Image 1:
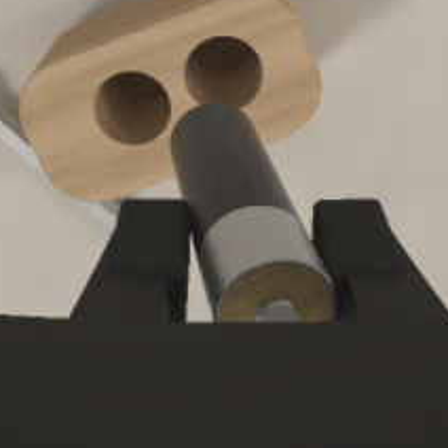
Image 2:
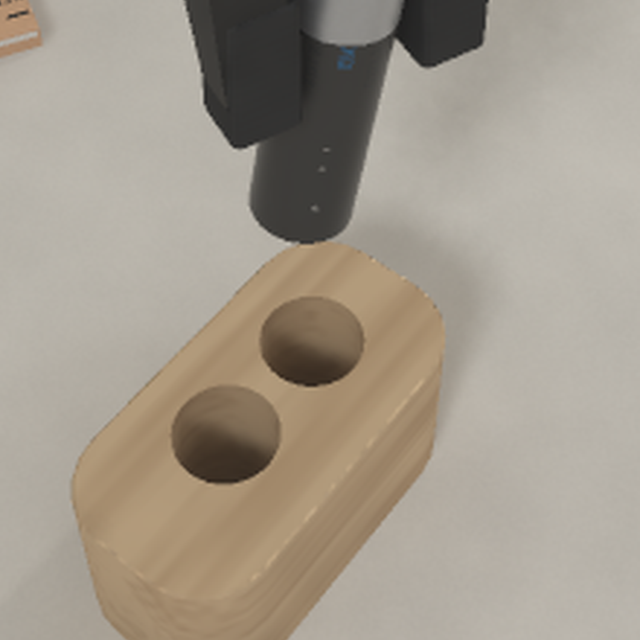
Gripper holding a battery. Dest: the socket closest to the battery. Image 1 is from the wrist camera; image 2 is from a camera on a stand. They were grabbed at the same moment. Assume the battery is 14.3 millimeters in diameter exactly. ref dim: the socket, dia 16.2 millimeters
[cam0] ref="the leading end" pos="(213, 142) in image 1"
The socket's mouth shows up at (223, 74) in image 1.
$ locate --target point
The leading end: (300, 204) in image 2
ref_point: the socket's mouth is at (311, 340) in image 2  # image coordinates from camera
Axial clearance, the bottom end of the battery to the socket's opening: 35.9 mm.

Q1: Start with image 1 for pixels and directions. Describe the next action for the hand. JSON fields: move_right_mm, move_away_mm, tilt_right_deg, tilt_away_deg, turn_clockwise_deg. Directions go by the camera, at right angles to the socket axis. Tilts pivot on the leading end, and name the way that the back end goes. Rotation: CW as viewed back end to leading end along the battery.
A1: {"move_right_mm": 1.8, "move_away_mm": -0.5, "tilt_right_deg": -8, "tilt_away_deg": -2, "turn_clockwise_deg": 0}
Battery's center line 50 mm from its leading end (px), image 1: (276, 314)
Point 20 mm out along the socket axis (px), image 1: (224, 107)
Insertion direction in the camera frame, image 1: [-0.04, -0.22, 0.98]
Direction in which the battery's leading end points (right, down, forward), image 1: [-0.18, -0.24, 0.95]
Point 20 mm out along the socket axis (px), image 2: (311, 264)
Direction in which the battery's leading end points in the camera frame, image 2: [-0.14, 0.71, 0.69]
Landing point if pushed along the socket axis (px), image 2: (303, 348)
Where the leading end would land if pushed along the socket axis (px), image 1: (214, 76)
